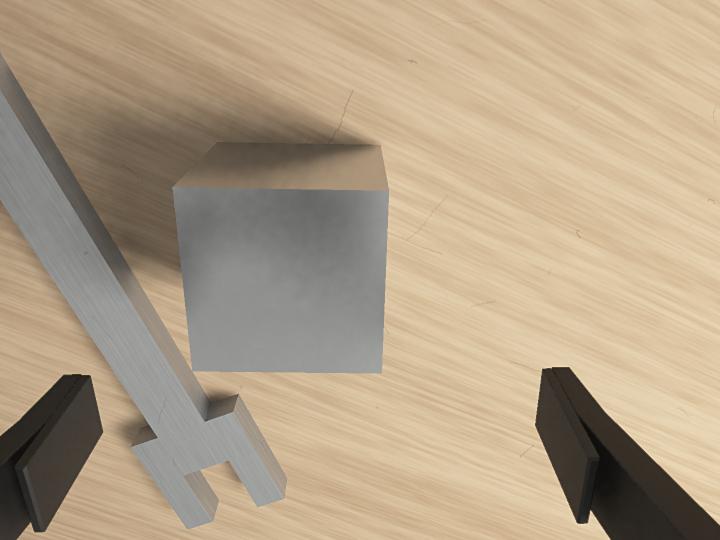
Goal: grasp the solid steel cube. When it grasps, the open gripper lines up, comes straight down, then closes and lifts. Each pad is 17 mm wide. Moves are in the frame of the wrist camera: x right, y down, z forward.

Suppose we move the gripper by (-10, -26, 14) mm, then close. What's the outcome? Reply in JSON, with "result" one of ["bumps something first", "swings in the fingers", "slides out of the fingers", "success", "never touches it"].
{"result": "never touches it"}

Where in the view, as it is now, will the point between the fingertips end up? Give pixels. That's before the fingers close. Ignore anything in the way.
(284, 288)

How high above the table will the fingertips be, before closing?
56 mm

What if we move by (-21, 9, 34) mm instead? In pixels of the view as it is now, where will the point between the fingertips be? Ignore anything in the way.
(256, 406)

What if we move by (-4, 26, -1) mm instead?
(300, 511)

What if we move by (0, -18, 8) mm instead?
(320, 323)
